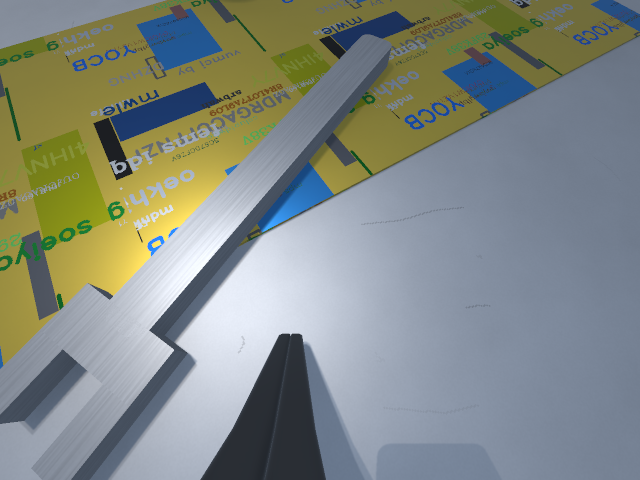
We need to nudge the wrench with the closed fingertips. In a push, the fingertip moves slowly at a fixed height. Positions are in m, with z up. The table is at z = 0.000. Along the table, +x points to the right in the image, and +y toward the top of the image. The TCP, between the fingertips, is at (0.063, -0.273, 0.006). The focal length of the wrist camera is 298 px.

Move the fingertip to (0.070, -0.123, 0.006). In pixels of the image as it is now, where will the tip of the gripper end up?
(313, 78)

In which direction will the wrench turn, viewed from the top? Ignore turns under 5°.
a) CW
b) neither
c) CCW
c

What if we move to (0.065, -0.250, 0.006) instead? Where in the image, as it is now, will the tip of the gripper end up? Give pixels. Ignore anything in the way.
(299, 279)
